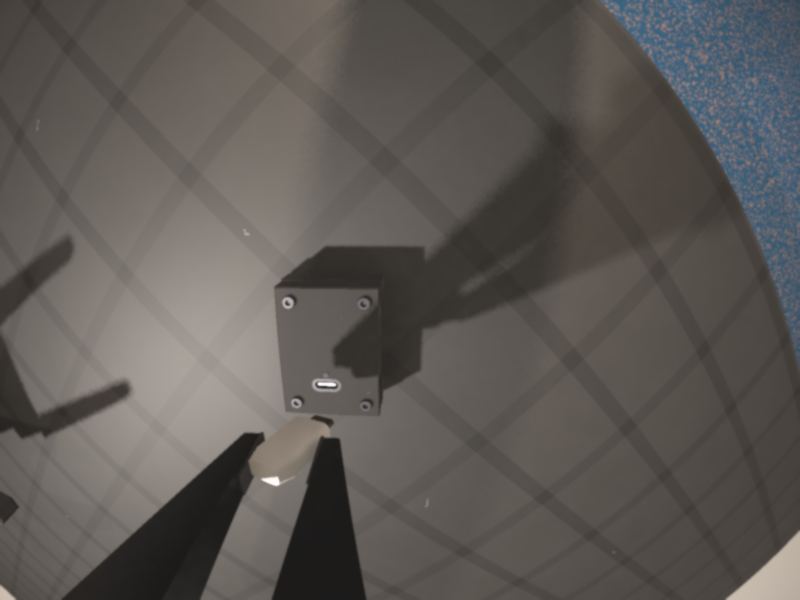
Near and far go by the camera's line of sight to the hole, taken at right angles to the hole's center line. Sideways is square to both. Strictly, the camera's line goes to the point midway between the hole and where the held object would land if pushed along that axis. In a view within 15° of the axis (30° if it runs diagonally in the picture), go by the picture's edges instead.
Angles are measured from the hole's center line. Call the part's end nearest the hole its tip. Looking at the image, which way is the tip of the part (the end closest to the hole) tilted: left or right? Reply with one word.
right
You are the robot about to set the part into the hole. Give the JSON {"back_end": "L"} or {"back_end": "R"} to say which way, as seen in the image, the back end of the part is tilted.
{"back_end": "L"}
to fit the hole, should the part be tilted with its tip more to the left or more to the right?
left
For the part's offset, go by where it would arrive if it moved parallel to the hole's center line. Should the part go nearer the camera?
Yes
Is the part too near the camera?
No
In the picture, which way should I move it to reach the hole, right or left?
left
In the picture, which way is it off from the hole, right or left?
right
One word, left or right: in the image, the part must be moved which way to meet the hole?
left
